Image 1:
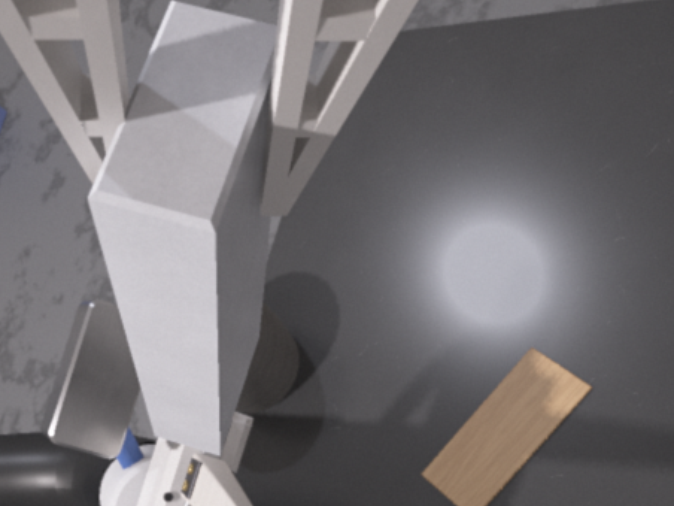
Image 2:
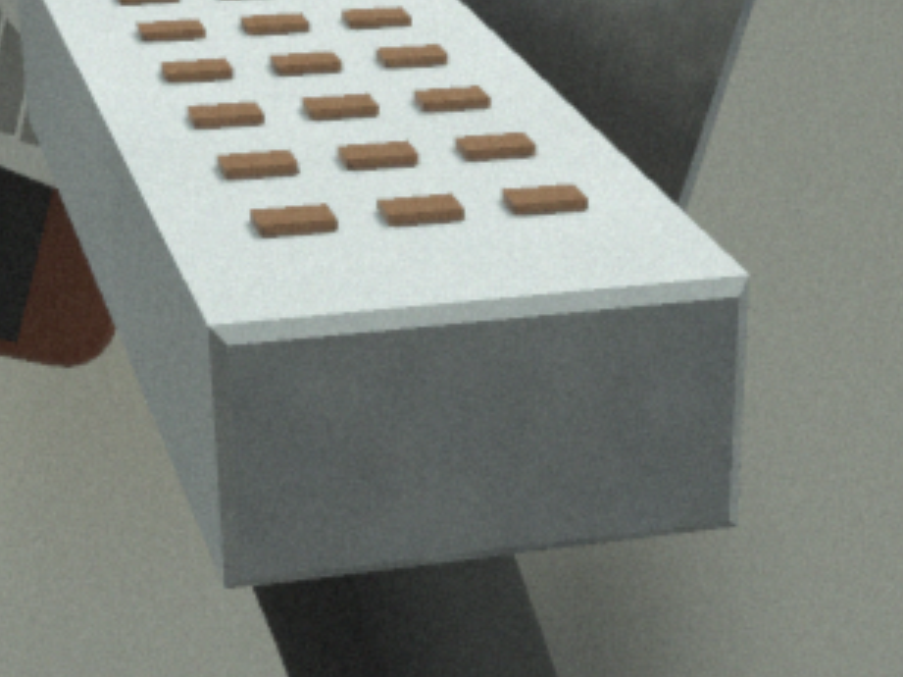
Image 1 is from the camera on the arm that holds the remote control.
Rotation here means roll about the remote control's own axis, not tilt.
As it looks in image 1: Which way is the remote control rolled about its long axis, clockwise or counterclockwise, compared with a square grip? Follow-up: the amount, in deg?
18° clockwise
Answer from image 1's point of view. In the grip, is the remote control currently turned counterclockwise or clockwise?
clockwise
